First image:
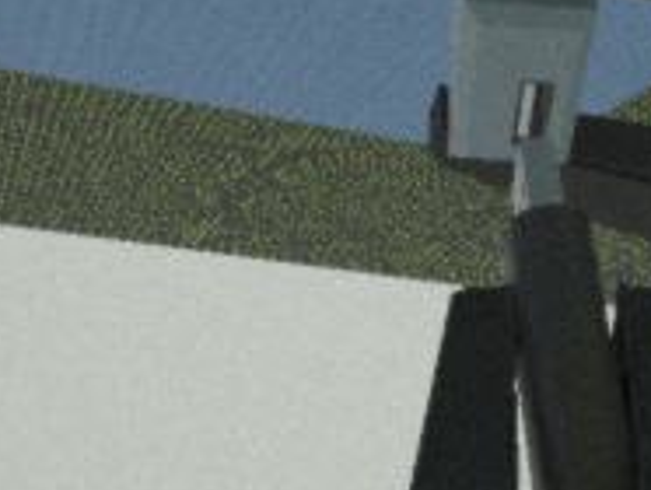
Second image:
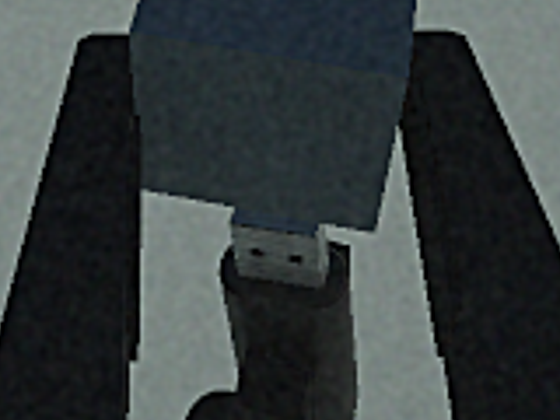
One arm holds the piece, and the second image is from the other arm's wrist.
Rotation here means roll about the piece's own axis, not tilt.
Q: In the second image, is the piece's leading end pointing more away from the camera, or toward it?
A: toward
